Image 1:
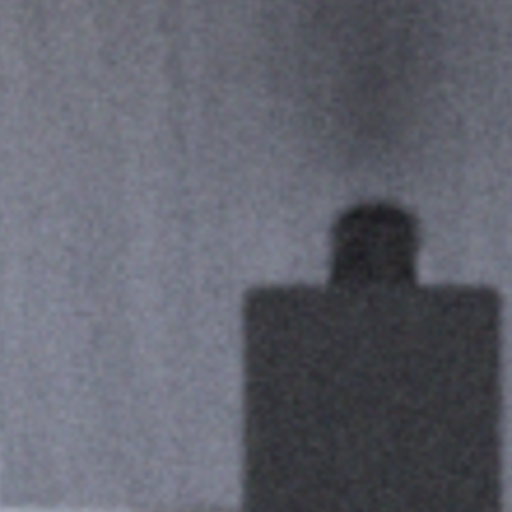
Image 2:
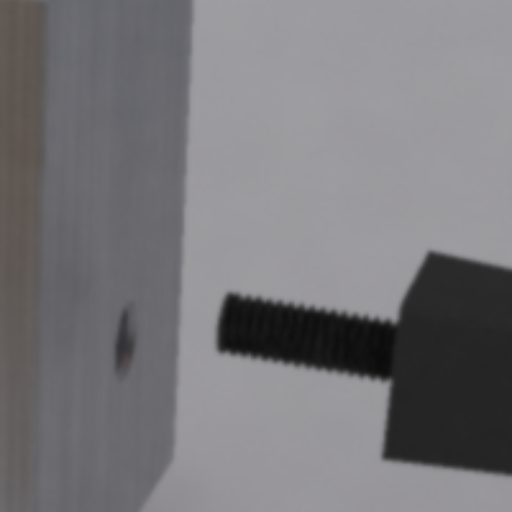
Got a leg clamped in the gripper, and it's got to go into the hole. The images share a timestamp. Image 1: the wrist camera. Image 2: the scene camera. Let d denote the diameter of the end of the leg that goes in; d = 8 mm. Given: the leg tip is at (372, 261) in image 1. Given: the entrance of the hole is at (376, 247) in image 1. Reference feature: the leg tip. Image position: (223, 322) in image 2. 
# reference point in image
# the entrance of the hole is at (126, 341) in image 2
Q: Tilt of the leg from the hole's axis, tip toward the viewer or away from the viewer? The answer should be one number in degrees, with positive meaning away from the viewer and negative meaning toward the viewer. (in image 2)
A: -0.9
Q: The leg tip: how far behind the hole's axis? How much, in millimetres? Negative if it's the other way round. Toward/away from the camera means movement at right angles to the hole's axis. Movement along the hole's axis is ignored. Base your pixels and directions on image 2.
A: -2.0
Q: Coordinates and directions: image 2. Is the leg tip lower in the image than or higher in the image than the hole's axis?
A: Higher
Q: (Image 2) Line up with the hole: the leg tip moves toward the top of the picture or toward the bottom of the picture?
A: Down
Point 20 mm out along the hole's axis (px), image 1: (376, 350)
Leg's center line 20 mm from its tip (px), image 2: (390, 351)
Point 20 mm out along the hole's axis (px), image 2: (288, 363)
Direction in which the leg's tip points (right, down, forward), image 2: [-0.91, -0.16, 0.39]
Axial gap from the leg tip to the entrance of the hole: 12.0 mm
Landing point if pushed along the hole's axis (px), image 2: (126, 309)
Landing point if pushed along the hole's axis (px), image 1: (372, 204)
